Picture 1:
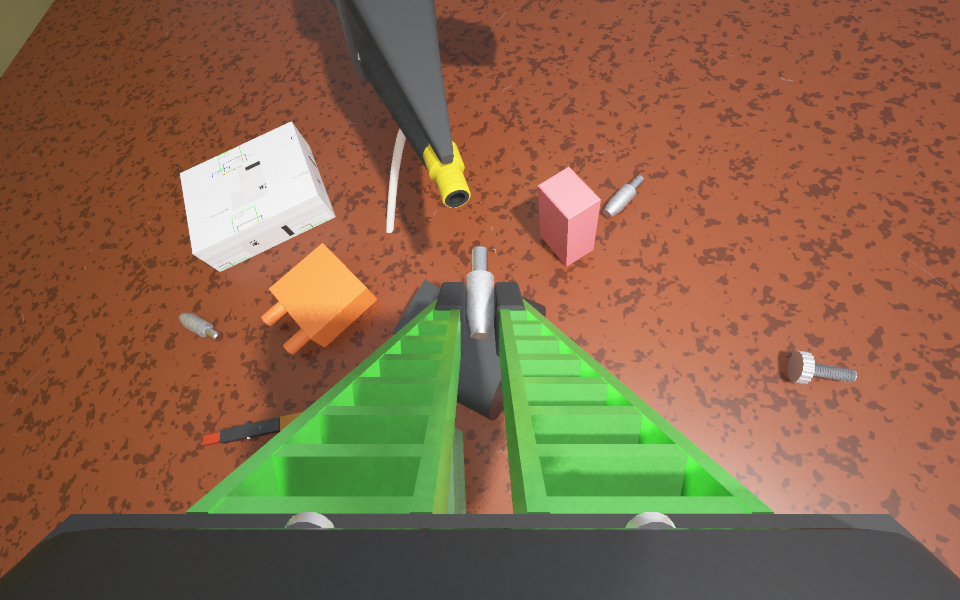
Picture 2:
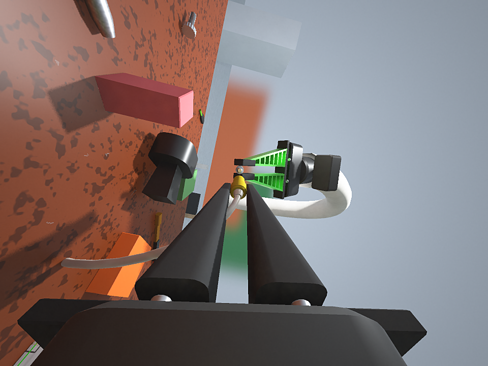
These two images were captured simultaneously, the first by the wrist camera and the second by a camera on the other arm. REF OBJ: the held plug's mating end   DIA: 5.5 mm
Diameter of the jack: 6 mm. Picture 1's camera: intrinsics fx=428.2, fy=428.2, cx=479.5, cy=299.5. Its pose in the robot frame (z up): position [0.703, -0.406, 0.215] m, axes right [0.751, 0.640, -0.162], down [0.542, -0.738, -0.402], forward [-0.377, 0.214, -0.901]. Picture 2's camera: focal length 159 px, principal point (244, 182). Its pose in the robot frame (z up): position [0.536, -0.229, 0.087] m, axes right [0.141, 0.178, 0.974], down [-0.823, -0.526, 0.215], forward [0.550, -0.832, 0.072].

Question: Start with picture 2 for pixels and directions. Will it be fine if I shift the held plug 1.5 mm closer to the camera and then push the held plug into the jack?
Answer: No. That move goes the wrong way. Swing the held plug's tail end 17.5 degrees closer to the camera, pivoting on its tip. Move the held plug 1.5 mm farther from the camera. Then push it straight in.
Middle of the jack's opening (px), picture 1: (457, 198)
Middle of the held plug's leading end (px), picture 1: (479, 248)
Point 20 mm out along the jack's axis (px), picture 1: (473, 243)
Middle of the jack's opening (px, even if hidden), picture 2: (238, 180)
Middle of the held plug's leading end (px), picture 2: (239, 170)
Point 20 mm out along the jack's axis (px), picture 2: (239, 172)
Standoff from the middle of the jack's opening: 22.6 mm
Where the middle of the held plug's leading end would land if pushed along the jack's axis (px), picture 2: (239, 179)
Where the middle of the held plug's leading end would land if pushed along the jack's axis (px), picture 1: (461, 197)
